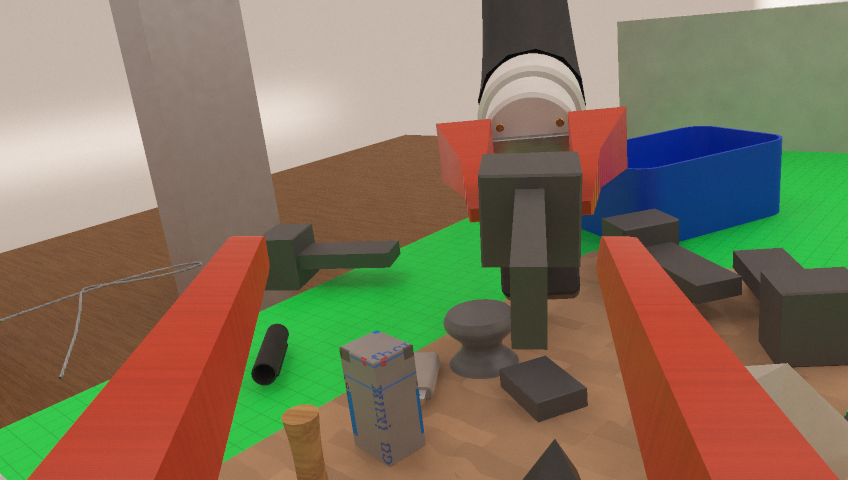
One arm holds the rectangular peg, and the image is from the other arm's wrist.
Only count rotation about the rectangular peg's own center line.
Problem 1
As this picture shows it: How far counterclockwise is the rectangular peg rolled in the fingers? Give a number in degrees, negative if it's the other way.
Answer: -3.3
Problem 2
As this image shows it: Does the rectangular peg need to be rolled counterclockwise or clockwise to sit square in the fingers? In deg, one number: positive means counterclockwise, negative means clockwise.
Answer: 3.3
